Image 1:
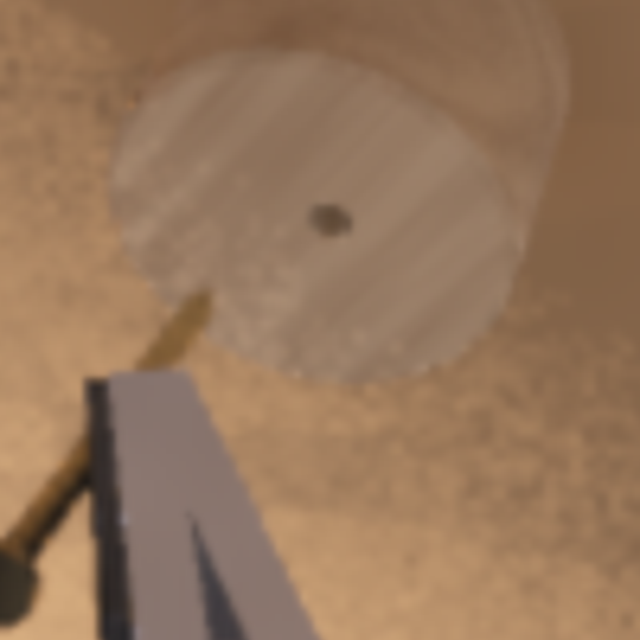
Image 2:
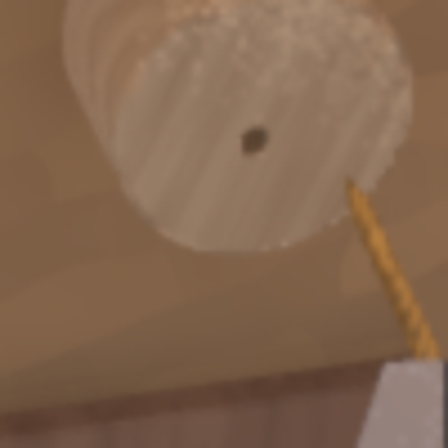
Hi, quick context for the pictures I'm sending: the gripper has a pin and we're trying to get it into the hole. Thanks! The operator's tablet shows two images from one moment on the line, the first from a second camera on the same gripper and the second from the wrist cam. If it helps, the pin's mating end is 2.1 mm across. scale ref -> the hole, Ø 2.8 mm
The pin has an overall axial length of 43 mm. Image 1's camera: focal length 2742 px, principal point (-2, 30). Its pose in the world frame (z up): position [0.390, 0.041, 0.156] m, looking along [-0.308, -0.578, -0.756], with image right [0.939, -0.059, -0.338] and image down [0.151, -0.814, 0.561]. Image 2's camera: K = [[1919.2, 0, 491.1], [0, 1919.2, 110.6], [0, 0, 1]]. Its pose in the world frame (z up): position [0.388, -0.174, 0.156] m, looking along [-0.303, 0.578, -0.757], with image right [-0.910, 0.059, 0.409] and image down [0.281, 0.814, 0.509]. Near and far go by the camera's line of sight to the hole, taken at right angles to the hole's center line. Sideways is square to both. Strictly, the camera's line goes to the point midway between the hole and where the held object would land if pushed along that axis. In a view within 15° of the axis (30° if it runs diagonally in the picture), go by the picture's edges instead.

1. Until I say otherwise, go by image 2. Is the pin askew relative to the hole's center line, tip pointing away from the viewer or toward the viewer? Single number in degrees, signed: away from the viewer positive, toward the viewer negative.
-18
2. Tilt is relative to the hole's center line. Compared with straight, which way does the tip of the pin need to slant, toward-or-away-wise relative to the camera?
Away from the camera
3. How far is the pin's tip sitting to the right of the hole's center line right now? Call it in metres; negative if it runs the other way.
+0.0052
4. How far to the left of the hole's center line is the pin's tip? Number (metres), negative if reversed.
-0.0052
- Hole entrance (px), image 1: (329, 222)
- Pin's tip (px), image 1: (212, 290)
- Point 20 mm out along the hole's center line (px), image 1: (247, 426)
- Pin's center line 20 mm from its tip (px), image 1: (122, 411)
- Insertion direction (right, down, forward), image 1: [0.34, -0.56, 0.76]
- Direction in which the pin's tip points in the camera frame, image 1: [0.33, -0.26, 0.91]
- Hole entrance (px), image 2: (254, 142)
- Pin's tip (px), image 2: (345, 176)
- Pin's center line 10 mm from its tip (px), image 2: (388, 268)
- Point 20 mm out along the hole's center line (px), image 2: (332, 271)
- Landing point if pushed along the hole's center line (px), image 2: (312, 125)
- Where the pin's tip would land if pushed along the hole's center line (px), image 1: (248, 208)
